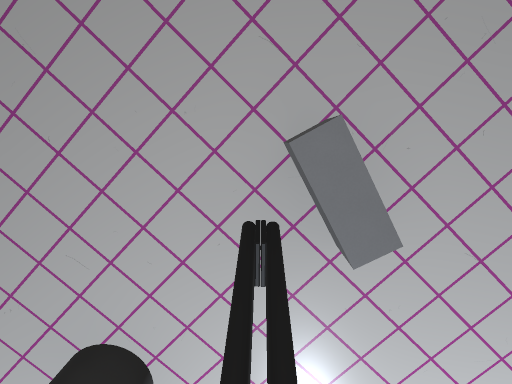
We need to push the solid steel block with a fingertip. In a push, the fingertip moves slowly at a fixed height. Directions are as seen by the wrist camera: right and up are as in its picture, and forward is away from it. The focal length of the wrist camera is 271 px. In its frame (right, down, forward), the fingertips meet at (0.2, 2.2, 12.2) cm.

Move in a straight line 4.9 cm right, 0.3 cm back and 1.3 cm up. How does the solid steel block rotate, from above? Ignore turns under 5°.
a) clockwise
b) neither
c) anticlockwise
c
